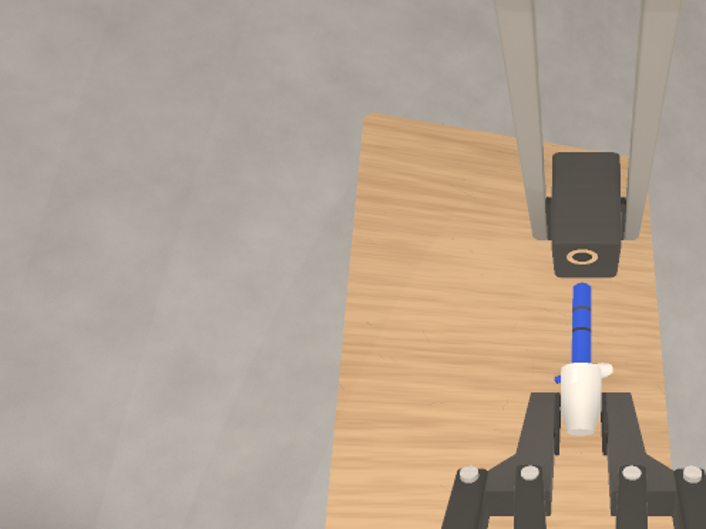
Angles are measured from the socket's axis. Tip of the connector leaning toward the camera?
No
